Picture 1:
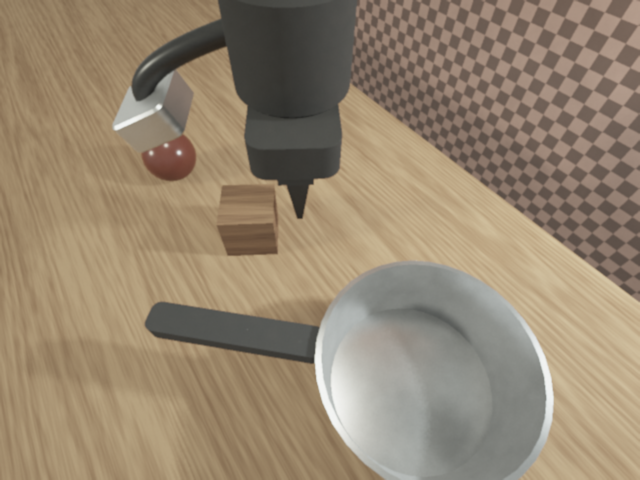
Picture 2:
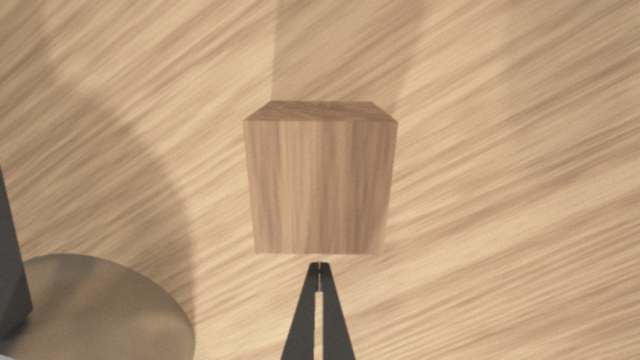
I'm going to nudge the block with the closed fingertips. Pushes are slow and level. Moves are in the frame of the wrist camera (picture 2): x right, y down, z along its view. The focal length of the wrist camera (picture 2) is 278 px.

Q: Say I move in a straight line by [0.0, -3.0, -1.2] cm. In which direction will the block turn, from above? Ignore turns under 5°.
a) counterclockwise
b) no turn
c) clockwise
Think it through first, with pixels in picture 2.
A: The push goes from [319, 265] to [320, 204].
In picture 2, it goes mostly up.
The center of mass is at [320, 168].
The push's line passes through the center of mass.
Pushing up, through the center of mass, slides it with almost no turn.
Answer: b

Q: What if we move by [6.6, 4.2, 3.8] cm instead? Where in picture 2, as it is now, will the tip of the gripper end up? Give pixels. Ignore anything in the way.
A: [427, 315]

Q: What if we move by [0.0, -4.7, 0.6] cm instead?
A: [319, 167]

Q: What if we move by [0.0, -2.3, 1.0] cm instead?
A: [319, 213]
